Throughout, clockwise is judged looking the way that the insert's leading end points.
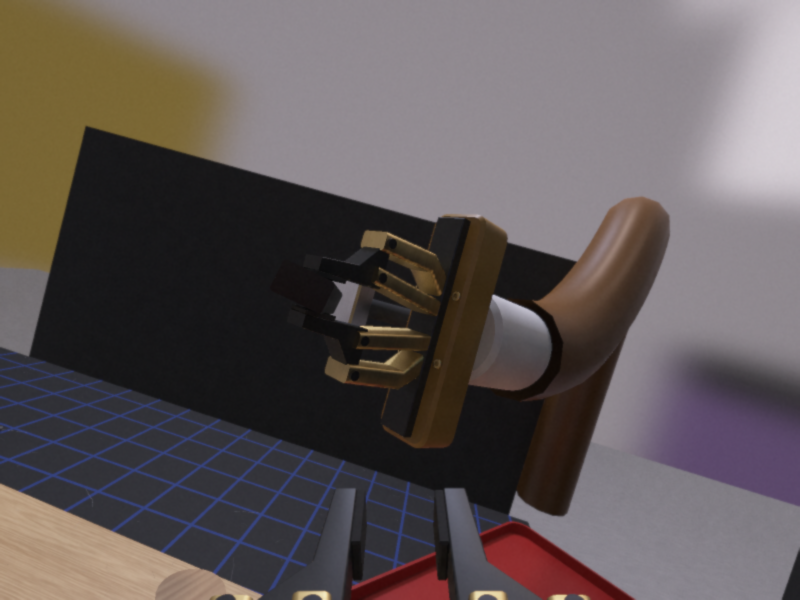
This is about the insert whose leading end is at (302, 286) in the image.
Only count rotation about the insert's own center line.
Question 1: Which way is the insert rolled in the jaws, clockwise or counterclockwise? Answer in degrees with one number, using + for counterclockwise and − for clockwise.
10.0
